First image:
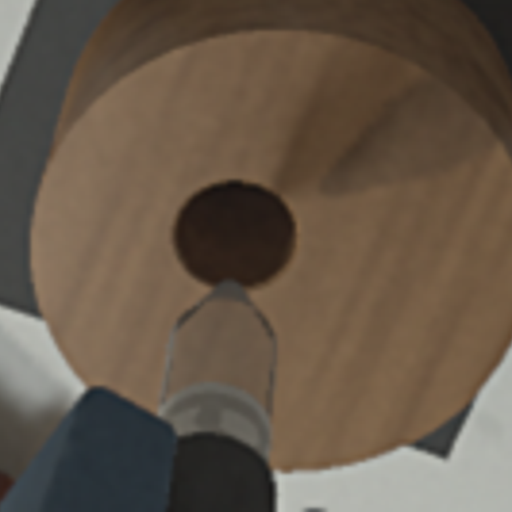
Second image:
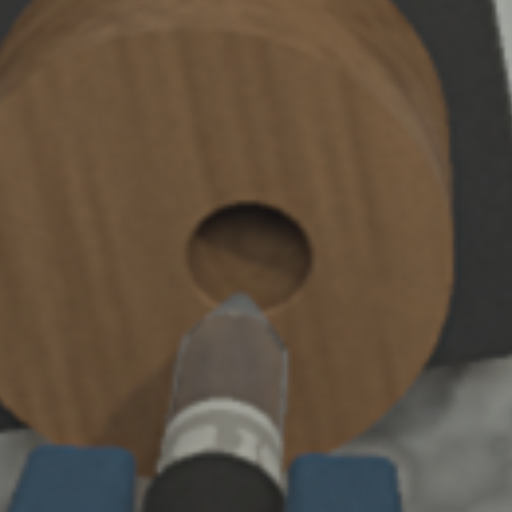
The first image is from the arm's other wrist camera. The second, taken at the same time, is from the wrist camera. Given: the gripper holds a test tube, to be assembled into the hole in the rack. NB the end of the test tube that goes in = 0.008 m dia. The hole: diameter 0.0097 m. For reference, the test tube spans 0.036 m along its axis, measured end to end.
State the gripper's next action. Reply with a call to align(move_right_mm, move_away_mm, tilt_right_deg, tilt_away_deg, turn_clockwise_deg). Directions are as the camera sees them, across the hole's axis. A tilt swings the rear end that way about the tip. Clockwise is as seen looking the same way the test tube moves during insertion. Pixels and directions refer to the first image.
align(0.0, -0.6, 0, 0, 0)
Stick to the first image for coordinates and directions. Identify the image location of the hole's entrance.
(236, 236)
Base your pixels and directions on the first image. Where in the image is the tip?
(229, 291)
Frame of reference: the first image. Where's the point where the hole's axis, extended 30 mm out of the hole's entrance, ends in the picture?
(207, 478)
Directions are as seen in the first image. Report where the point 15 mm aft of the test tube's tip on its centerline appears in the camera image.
(215, 412)
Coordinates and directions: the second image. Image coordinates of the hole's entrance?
(249, 259)
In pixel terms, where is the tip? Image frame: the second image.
(239, 304)
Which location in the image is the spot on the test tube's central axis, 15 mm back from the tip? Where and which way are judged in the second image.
(224, 430)
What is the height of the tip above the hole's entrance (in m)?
0.0070
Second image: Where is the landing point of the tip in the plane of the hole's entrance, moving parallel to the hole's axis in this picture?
(245, 253)
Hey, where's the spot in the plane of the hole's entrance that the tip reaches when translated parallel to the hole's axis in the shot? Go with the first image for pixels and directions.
(235, 242)
